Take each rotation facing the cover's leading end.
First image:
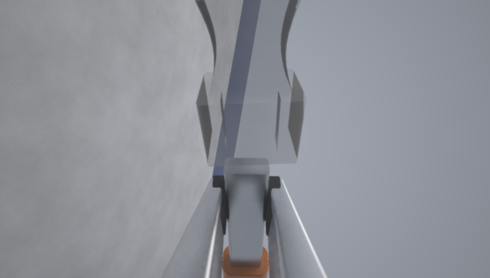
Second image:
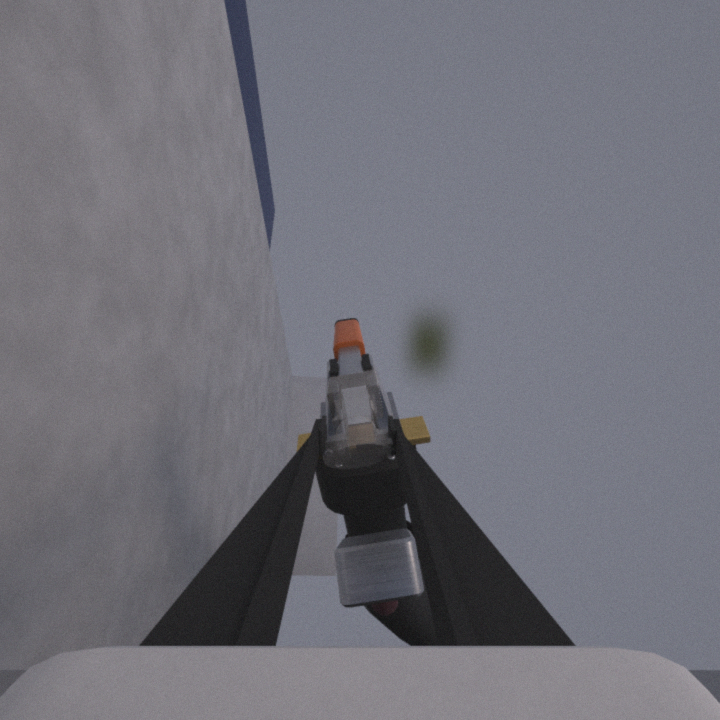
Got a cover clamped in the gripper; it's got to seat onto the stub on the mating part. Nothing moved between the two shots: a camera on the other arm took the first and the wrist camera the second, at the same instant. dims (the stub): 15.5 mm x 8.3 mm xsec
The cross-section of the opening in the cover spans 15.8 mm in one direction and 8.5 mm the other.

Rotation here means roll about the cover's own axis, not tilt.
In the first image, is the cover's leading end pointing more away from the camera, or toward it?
away

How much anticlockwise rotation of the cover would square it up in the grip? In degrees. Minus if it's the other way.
10

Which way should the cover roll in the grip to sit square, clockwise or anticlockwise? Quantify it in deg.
10° anticlockwise
